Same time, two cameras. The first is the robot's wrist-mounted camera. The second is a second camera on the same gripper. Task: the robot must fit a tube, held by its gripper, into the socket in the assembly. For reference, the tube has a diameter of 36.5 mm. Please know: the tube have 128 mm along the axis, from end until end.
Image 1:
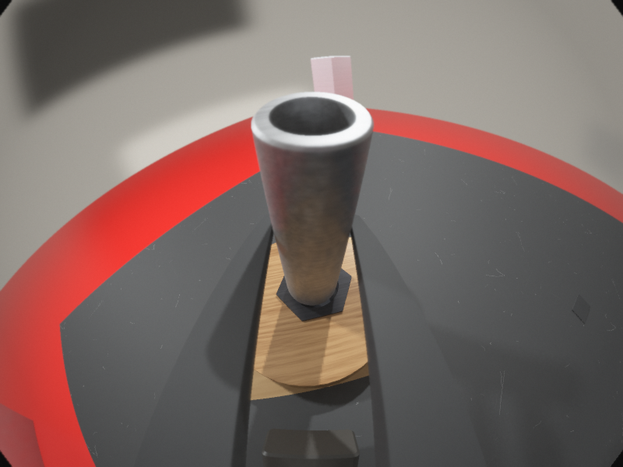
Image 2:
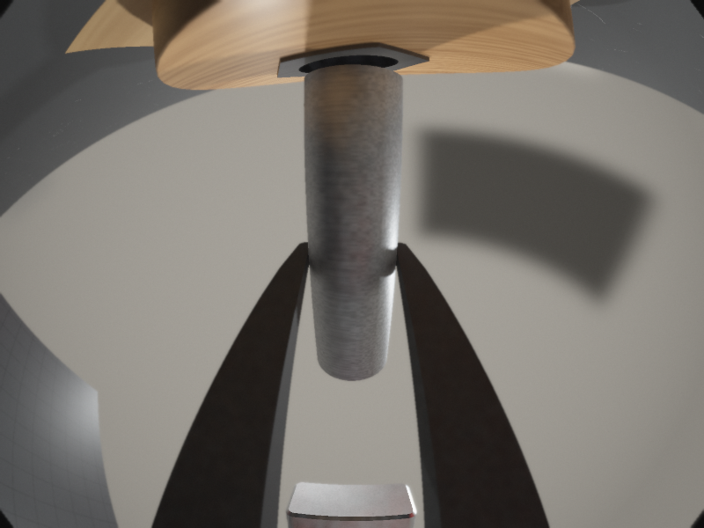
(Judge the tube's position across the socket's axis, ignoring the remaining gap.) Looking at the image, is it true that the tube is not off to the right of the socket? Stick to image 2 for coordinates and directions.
No
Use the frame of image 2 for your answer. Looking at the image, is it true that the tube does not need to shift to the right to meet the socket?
Yes
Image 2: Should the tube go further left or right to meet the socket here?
left
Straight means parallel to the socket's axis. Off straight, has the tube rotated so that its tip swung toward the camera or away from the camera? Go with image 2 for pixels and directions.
Away from the camera
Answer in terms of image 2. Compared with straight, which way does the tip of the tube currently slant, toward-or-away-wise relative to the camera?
Away from the camera
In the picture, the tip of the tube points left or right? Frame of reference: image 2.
right
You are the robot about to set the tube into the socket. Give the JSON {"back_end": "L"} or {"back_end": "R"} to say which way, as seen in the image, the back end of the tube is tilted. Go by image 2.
{"back_end": "L"}
